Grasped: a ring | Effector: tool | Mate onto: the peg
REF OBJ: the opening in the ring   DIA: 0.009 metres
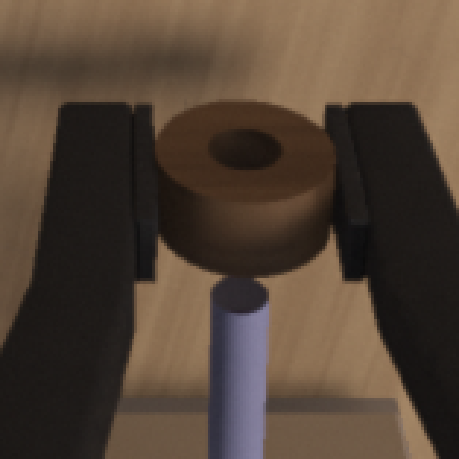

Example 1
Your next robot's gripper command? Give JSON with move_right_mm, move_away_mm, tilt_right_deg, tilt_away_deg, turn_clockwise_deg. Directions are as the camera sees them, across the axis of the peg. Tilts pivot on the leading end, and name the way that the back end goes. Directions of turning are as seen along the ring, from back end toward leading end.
{"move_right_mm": 0.0, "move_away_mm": 0.0, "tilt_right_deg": 0, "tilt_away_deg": 0, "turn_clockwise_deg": 0}
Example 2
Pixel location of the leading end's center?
[242, 221]
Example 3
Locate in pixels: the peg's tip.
[240, 294]
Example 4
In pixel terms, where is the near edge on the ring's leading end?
[240, 279]
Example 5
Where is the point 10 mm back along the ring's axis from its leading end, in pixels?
[244, 151]
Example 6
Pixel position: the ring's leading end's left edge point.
[154, 216]
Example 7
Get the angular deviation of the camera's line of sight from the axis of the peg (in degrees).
52 degrees
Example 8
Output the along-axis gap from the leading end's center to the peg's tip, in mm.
10.6 mm
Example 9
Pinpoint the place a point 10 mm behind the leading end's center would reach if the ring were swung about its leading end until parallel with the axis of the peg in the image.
[244, 151]
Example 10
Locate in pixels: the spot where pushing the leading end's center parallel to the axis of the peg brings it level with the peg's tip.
[240, 294]
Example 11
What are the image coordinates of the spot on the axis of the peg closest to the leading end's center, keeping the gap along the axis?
[242, 222]
